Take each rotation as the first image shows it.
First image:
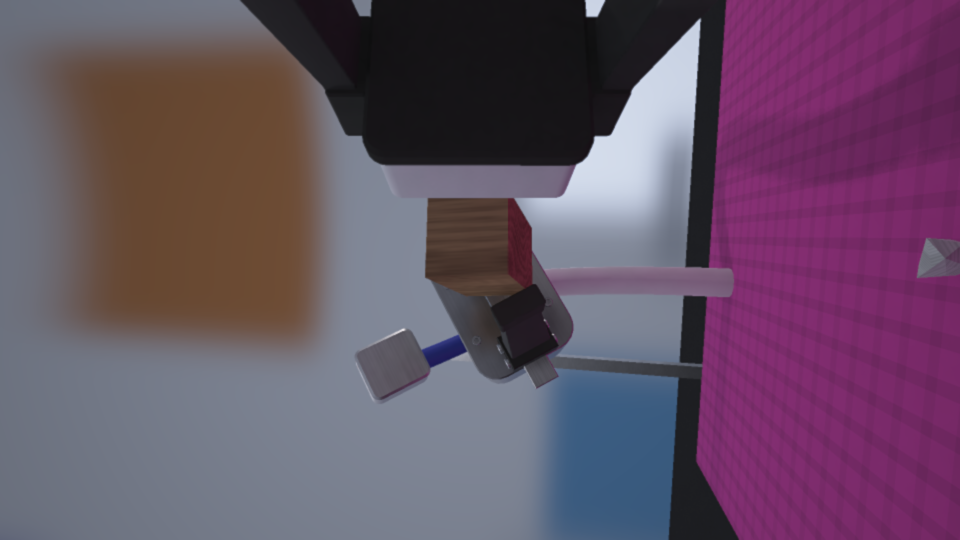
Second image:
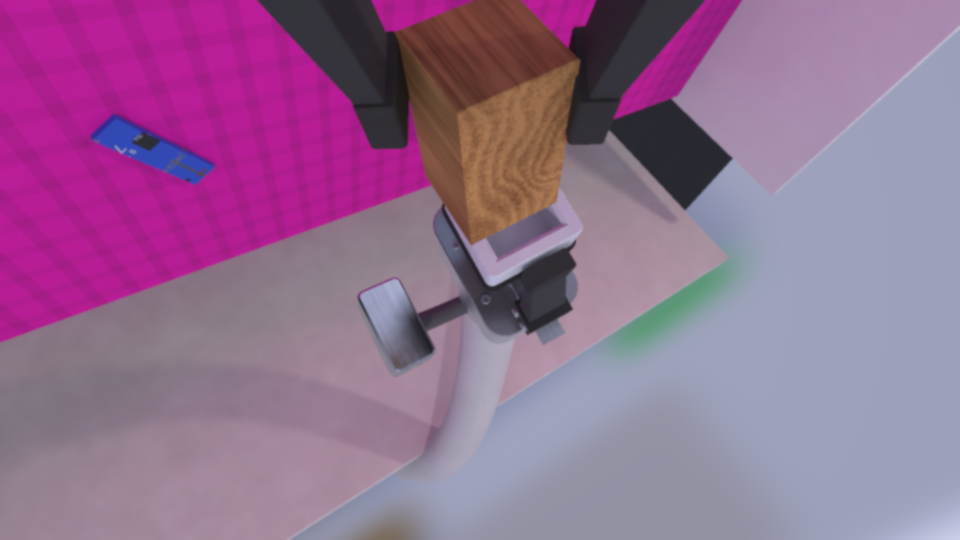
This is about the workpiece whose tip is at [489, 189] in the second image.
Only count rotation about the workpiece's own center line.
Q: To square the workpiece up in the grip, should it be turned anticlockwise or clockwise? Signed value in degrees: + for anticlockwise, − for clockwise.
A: 29
